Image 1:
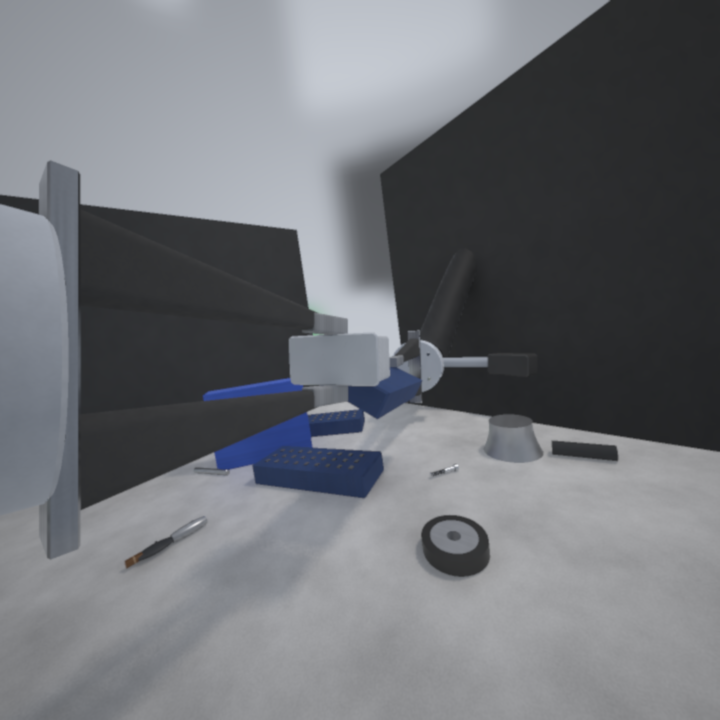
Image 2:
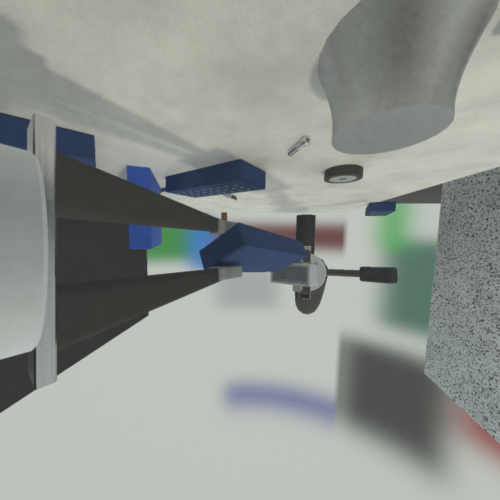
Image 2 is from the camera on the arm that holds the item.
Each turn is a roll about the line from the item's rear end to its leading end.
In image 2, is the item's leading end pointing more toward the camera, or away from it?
Away

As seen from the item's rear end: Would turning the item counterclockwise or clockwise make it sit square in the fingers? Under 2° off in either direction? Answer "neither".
Clockwise
